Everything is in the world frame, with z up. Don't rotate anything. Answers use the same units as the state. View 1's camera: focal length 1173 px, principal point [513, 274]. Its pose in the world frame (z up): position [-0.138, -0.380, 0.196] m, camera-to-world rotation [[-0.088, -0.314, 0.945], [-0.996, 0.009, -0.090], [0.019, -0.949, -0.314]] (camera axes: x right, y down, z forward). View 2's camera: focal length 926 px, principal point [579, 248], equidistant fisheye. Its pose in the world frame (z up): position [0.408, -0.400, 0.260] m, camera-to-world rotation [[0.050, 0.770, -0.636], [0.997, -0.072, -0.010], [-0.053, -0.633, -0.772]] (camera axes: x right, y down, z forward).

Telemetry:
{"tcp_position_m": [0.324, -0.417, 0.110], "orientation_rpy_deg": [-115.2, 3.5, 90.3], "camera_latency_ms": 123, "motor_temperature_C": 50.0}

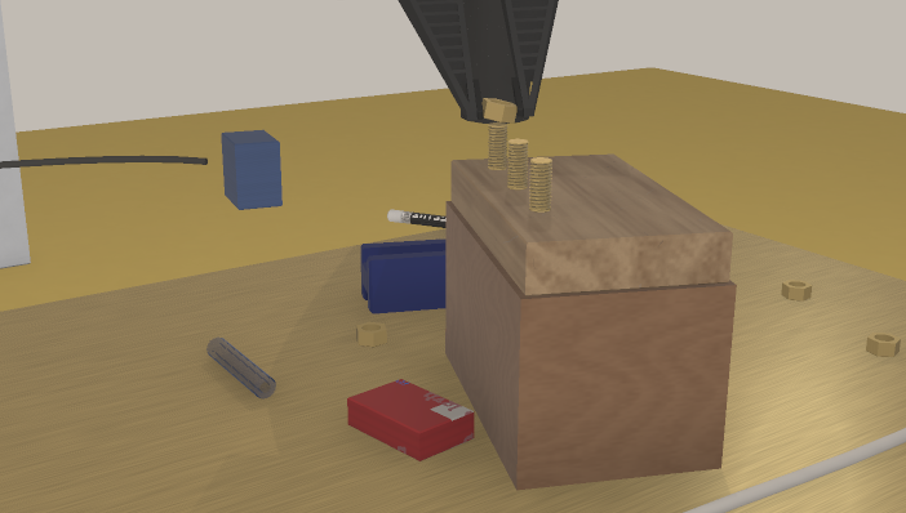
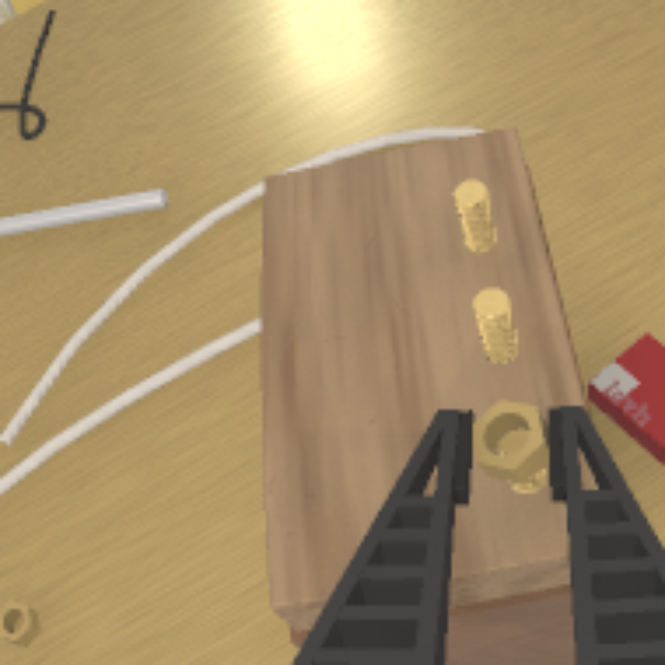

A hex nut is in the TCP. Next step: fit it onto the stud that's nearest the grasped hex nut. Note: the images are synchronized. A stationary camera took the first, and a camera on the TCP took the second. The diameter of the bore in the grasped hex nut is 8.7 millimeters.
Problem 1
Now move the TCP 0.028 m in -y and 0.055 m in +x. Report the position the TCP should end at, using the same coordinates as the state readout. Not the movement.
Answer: [0.379, -0.445, 0.110]
